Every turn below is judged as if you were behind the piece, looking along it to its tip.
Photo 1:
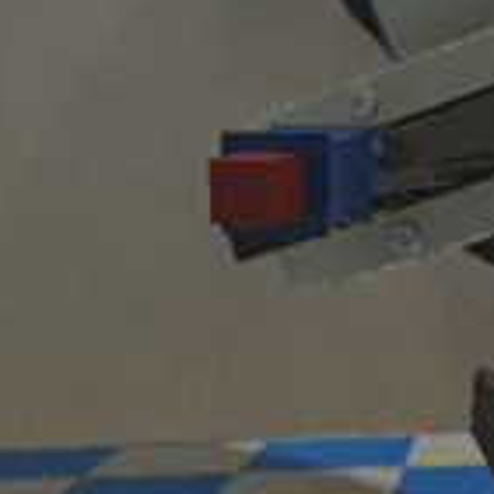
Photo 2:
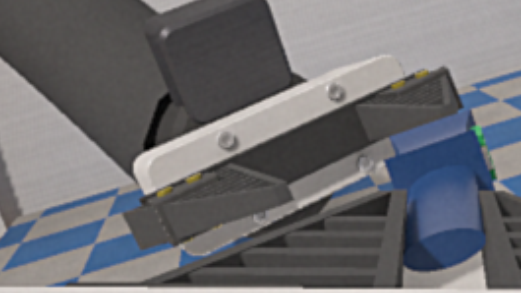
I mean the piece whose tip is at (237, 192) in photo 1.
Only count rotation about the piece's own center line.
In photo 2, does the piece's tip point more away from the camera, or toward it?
Away
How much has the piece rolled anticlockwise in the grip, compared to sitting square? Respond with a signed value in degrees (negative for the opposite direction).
20
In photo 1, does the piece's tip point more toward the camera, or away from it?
Toward
